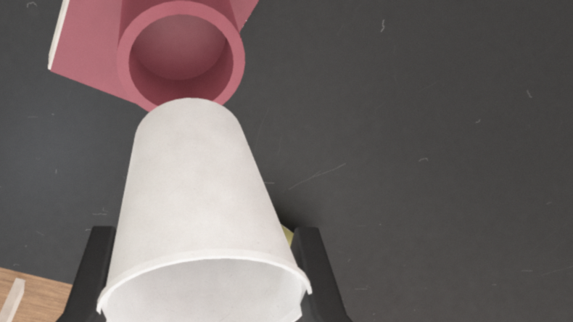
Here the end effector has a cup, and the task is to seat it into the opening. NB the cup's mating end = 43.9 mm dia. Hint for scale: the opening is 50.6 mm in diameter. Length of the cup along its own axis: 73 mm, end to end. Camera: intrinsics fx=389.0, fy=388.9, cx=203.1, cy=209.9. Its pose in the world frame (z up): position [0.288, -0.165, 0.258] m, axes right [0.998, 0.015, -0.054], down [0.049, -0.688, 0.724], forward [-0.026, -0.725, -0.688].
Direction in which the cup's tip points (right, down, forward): [-0.09, -0.77, 0.63]
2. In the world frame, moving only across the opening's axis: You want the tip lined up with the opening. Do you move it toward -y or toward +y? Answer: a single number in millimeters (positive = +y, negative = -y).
3.3
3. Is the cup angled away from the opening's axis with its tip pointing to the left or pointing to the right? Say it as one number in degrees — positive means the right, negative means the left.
0.0
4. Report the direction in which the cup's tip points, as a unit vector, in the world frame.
[-0.14, 0.08, -0.99]
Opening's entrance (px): [181, 67]
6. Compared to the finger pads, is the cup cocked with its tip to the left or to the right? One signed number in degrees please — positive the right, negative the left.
-5.5
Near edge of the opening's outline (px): [176, 14]
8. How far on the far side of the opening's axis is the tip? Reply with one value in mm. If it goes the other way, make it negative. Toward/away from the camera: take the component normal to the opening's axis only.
3.3
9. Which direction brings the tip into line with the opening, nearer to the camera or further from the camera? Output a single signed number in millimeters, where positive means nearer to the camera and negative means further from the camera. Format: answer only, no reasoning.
3.3
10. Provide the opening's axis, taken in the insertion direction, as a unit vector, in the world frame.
[-0.14, 0.08, -0.99]
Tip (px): [189, 144]
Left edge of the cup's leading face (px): [135, 149]
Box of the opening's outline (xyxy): [128, 14, 233, 110]
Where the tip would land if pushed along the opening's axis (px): [182, 73]
